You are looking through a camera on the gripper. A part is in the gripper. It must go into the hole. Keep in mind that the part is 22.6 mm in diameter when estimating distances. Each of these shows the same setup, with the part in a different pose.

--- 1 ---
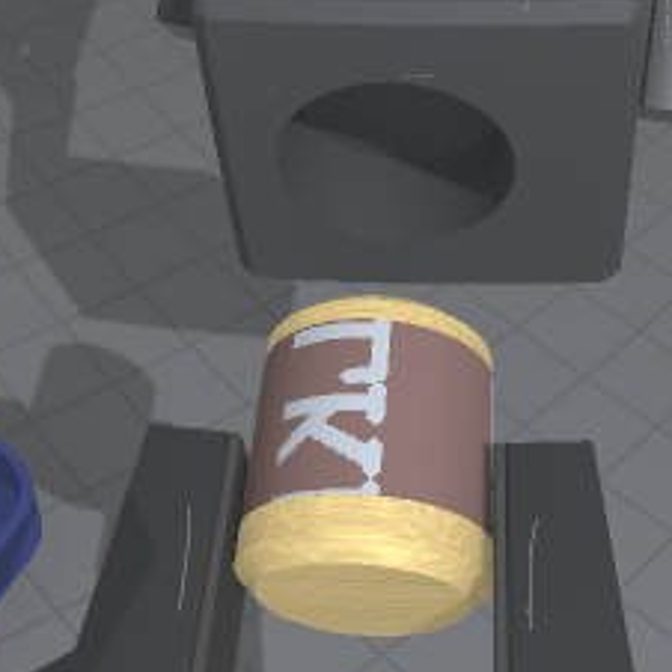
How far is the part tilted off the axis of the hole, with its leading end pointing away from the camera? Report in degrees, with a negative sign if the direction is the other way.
0.0
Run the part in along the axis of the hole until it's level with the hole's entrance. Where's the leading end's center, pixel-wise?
[395, 167]

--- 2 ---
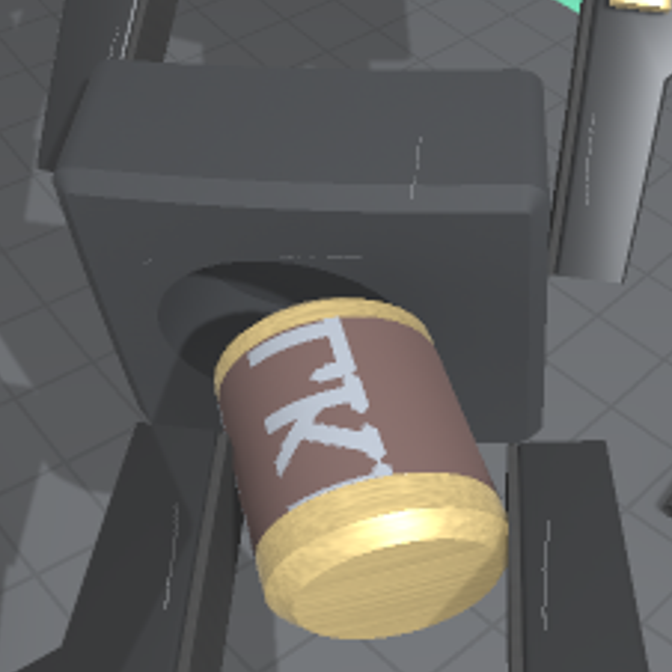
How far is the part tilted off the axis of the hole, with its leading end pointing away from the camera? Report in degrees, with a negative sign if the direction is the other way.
+7.9
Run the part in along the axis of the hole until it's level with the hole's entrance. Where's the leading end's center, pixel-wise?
[326, 313]
